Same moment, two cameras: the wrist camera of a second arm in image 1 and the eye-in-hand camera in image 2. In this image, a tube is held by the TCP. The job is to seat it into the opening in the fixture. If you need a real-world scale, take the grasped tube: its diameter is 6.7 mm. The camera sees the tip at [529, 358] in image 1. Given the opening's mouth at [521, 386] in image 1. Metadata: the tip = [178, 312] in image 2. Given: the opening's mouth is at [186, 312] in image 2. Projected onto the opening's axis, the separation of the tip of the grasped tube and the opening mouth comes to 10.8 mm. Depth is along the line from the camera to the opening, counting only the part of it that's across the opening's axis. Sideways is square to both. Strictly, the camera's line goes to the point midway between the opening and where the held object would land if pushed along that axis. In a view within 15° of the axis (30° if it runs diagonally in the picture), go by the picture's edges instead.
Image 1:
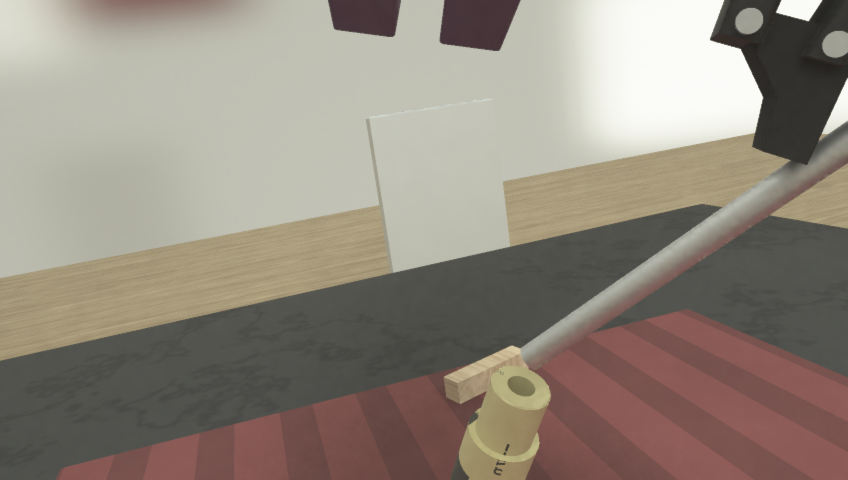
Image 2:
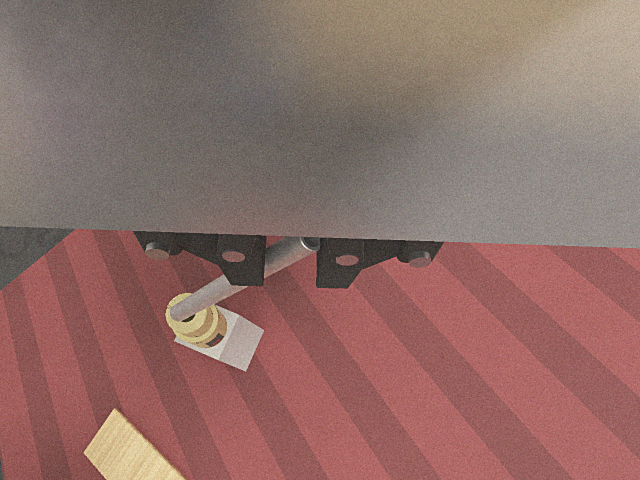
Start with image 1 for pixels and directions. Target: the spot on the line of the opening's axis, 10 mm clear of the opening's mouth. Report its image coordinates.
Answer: [531, 357]
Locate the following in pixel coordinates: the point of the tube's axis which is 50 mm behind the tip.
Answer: [695, 245]
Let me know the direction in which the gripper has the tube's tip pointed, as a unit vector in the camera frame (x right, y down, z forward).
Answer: [-0.65, 0.58, 0.49]
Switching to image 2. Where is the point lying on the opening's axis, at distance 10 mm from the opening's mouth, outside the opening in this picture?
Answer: [180, 309]
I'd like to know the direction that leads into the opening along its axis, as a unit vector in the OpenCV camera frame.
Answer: [-0.07, 0.30, 0.95]
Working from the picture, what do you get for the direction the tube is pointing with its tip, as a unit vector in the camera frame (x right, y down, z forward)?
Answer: [-0.56, 0.30, 0.77]
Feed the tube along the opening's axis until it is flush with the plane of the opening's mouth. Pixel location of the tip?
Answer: [184, 316]
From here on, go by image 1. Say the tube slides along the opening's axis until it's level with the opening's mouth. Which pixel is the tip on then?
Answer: [518, 388]
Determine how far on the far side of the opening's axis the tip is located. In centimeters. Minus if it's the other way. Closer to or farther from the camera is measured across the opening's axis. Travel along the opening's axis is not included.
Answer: -0.15
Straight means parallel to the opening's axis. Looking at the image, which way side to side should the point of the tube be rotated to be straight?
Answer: Right
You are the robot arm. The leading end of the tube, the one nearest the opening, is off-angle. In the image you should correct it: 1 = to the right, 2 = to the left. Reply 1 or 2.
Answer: 1
